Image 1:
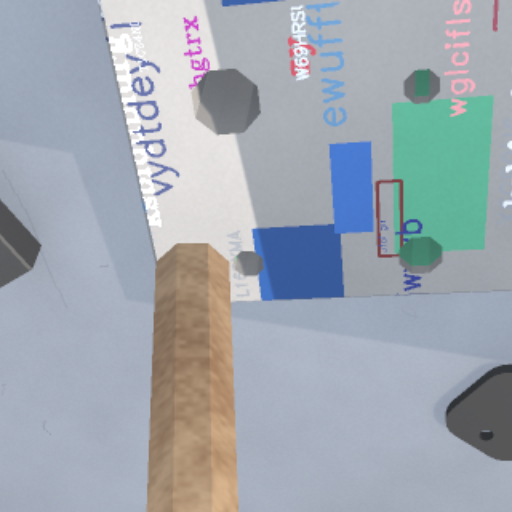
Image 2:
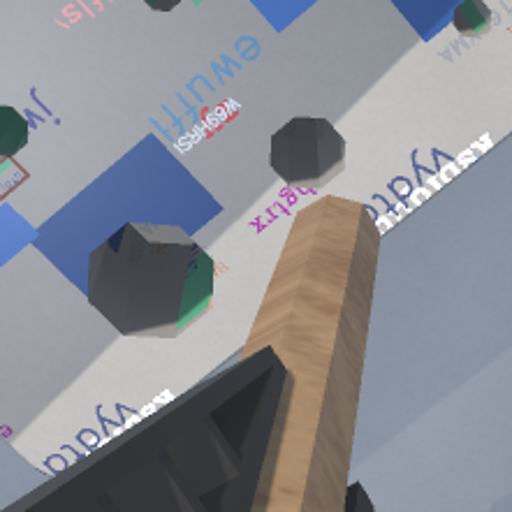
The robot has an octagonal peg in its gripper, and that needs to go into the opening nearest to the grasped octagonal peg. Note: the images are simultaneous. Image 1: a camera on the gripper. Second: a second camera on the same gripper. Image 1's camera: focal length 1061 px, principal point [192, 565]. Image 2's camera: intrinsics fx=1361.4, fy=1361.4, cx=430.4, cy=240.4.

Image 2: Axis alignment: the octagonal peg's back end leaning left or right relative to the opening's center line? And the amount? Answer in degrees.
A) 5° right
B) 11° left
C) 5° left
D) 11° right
C

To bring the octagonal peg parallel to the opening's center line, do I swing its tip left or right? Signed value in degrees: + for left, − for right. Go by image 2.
5

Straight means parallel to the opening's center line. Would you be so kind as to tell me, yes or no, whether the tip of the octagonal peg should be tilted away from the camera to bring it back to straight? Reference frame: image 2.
No

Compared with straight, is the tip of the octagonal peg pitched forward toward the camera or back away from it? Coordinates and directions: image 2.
The tip is pitched back away from the camera.

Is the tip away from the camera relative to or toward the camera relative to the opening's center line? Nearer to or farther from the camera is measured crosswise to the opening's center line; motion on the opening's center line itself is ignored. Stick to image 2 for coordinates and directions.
Toward

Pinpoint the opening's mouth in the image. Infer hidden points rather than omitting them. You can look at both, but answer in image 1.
[225, 102]

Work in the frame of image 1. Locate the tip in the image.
[192, 273]

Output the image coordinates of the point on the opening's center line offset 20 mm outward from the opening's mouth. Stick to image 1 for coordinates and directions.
[210, 166]

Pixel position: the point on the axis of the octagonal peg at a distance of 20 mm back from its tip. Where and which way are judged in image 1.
[192, 359]

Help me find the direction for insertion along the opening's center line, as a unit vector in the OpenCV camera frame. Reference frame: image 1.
[0.14, -0.78, 0.61]

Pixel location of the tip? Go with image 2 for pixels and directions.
[335, 238]

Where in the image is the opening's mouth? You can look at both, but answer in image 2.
[307, 153]

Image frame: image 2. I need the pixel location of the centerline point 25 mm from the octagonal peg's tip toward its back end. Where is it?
[319, 297]

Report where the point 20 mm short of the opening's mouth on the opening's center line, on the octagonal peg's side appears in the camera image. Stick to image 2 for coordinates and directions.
[309, 195]

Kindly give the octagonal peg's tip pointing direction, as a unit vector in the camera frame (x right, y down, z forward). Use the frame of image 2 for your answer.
[0.00, -0.26, 0.97]

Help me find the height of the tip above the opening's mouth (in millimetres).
43.5

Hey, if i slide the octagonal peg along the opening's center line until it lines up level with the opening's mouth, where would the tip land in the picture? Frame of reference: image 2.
[326, 139]

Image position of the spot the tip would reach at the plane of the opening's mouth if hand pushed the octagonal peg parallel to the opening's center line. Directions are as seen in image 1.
[227, 122]
